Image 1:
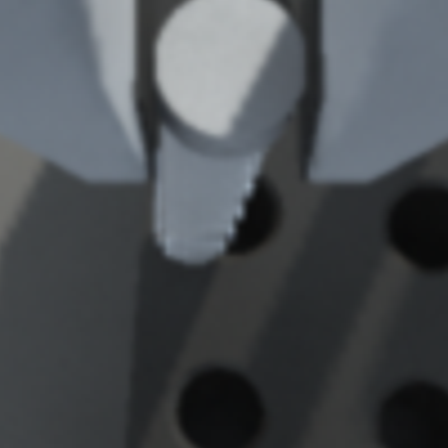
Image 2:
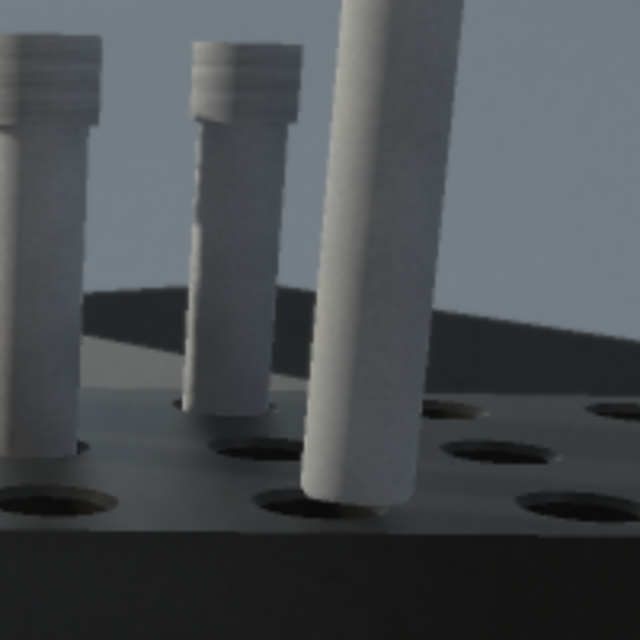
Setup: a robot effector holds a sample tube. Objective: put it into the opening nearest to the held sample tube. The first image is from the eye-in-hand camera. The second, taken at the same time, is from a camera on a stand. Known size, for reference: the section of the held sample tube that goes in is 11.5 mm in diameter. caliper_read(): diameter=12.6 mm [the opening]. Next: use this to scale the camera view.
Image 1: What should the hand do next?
Tilt the sample tube's upper end 4° left, pivoting on its tip. Shift the sample tube 5.6 mm right and 2.1 mm up in the image. Then push it straight in.
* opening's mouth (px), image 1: x=232, y=212
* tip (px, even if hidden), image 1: x=193, y=223
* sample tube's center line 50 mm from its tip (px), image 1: x=212, y=145
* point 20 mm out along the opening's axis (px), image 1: x=233, y=180
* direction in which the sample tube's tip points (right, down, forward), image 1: [-0.06, 0.13, 0.99]
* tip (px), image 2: x=355, y=497
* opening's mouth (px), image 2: x=319, y=503
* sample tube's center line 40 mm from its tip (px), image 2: x=394, y=91
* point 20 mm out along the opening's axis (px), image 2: x=335, y=313
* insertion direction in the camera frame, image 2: [-0.03, 0.95, 0.33]
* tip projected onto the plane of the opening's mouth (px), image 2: x=354, y=515
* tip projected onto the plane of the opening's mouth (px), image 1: x=194, y=226
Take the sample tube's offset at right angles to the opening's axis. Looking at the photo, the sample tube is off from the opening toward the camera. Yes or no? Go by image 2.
Yes
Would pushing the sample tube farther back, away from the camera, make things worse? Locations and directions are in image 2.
No
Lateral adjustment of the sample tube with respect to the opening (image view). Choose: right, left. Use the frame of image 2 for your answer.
Left
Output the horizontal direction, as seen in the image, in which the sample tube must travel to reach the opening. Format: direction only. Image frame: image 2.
left
